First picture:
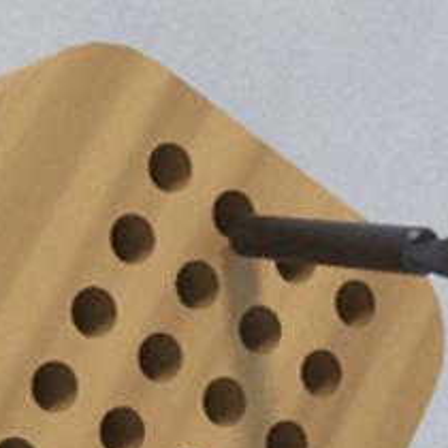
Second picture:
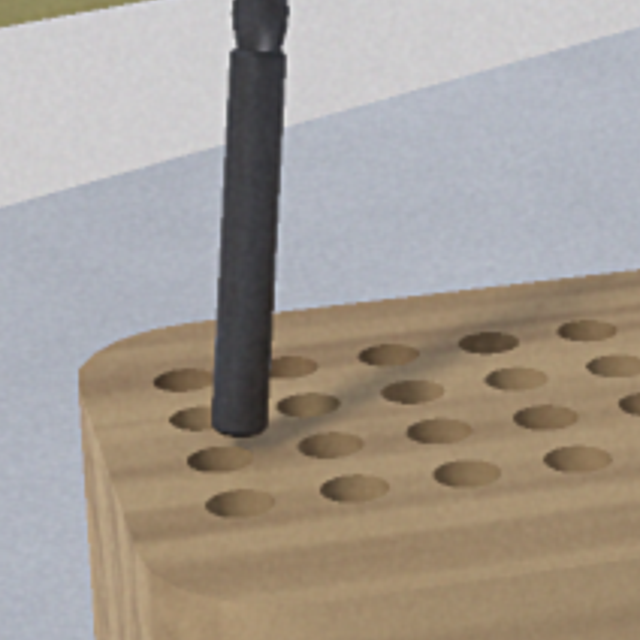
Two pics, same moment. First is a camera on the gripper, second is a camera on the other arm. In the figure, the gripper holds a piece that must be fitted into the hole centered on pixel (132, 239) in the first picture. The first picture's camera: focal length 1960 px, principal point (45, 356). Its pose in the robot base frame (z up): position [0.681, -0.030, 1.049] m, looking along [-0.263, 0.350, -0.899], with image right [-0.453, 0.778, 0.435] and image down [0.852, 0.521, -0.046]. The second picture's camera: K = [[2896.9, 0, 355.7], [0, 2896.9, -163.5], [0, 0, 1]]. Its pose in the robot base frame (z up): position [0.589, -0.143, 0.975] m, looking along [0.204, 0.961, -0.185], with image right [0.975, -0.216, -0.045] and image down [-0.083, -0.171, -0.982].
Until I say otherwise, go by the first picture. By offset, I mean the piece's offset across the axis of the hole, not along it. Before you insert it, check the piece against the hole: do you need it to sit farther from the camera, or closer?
Closer
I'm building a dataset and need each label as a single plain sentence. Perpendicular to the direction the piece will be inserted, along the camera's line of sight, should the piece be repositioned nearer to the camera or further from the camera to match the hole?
It should be repositioned nearer to the camera.
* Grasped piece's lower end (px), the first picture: (244, 235)
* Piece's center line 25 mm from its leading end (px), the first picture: (417, 251)
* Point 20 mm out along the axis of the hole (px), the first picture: (254, 213)
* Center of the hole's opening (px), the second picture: (354, 488)
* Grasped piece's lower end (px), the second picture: (239, 431)
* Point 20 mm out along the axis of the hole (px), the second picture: (340, 192)
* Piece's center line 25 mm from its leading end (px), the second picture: (257, 62)
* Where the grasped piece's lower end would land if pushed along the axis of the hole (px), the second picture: (240, 449)
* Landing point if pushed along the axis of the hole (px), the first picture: (237, 236)
